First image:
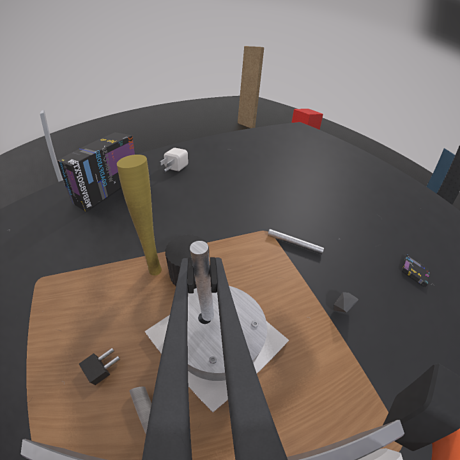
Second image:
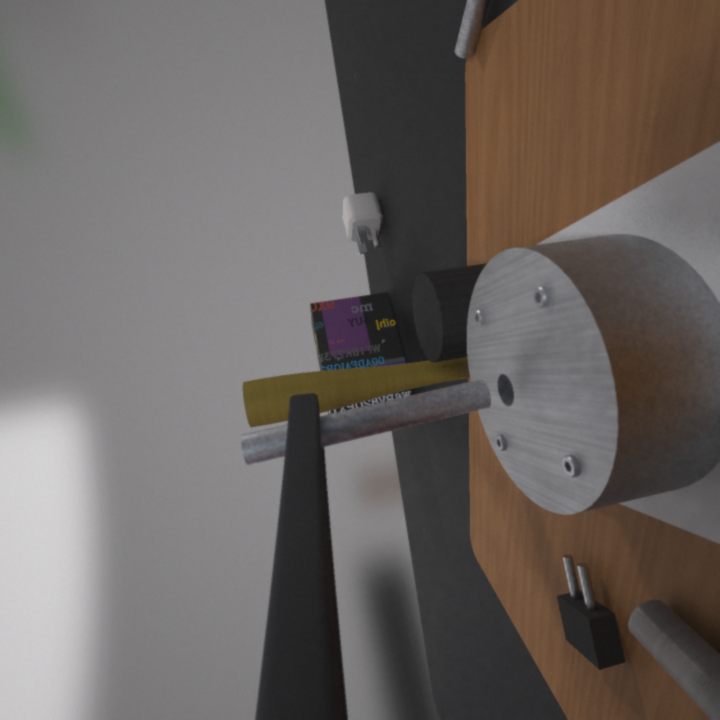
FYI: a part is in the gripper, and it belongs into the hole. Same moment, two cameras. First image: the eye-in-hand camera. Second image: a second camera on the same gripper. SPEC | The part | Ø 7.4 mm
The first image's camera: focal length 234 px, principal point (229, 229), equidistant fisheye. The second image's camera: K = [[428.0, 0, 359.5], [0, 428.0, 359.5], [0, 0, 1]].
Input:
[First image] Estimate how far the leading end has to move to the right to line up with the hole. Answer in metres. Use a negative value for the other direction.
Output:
-0.0020
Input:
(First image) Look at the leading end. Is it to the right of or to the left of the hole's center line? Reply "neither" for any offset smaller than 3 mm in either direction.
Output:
neither
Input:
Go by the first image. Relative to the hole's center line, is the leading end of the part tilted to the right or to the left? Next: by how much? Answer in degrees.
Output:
3 degrees right
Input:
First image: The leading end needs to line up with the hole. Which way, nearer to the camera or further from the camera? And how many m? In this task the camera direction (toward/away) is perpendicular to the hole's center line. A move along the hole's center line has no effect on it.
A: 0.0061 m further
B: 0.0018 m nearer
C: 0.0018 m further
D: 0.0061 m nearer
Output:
C
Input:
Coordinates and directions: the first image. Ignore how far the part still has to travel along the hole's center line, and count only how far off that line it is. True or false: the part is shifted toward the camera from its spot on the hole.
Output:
True
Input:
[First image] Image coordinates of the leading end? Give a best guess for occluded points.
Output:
(208, 315)
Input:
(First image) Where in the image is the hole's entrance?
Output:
(204, 318)
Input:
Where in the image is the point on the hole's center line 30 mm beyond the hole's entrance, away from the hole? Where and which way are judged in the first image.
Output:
(203, 293)
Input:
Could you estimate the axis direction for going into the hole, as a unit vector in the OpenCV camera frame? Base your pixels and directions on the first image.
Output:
[-0.07, 0.74, 0.67]
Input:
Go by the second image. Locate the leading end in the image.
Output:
(484, 393)
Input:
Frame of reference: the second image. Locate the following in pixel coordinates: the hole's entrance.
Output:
(505, 390)
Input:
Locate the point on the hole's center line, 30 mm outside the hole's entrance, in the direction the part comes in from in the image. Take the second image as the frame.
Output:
(395, 410)
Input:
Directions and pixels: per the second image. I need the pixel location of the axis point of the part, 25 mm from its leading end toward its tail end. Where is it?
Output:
(389, 415)
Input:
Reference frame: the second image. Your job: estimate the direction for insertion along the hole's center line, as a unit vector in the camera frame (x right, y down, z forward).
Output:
[0.98, -0.16, 0.14]
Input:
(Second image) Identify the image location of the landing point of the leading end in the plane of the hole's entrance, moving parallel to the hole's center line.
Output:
(510, 388)
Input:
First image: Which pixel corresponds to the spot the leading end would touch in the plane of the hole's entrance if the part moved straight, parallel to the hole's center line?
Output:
(208, 320)
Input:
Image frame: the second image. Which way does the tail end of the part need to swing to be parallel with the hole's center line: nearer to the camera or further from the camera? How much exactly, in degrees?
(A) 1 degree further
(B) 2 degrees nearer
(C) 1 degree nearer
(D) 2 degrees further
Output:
B
